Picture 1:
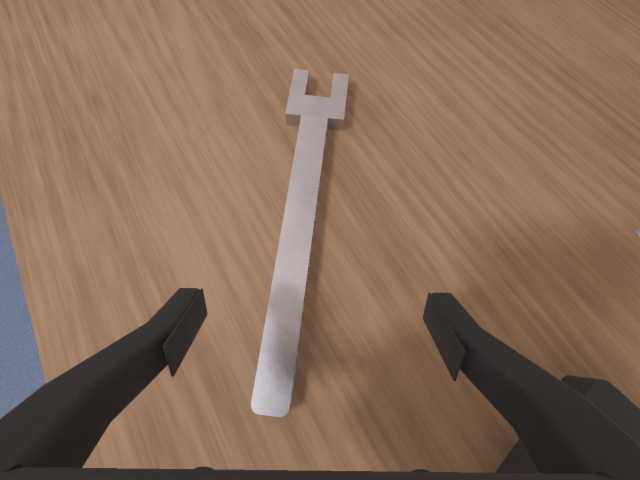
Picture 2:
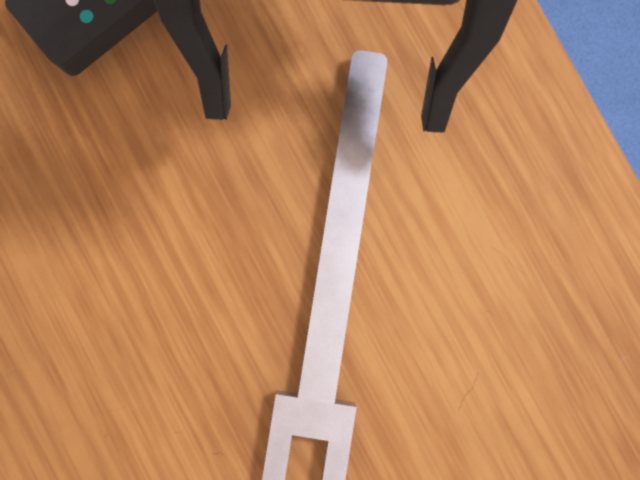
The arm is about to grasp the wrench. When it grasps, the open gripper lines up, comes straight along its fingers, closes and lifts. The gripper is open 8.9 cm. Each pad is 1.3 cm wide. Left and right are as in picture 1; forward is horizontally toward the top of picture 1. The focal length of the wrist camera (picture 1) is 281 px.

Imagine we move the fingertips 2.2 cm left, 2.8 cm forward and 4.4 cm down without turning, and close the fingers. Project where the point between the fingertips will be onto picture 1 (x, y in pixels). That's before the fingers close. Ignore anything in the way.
[278, 265]

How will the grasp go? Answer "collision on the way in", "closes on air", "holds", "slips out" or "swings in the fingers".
swings in the fingers

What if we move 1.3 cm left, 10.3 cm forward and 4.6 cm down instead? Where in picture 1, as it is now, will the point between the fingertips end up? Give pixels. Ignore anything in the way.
[298, 159]

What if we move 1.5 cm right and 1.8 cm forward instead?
[351, 260]

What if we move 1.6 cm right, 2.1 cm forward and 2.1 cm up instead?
[361, 236]

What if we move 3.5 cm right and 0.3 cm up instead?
[402, 303]

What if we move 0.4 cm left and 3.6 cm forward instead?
[306, 222]

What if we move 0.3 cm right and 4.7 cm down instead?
[320, 314]
